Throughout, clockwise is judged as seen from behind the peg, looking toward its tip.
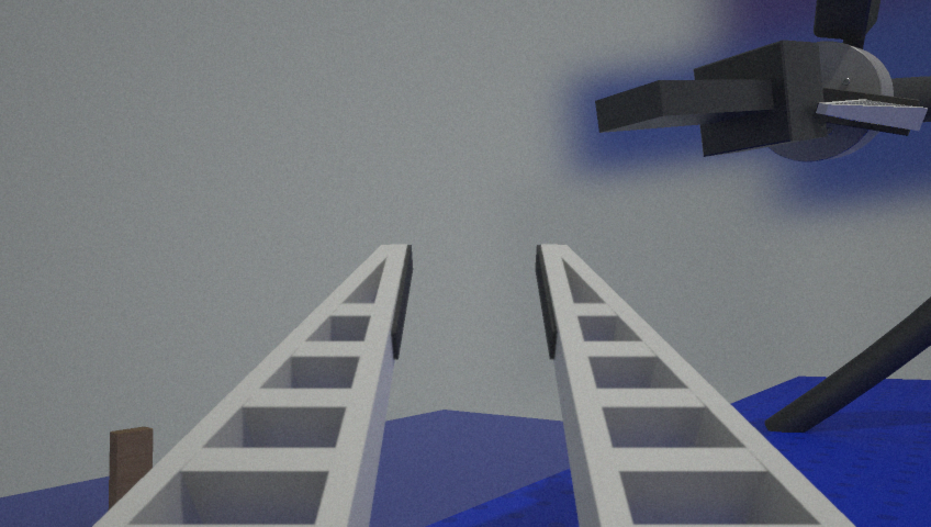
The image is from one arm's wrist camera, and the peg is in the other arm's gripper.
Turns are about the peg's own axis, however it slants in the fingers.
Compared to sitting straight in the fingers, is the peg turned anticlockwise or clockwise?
Clockwise
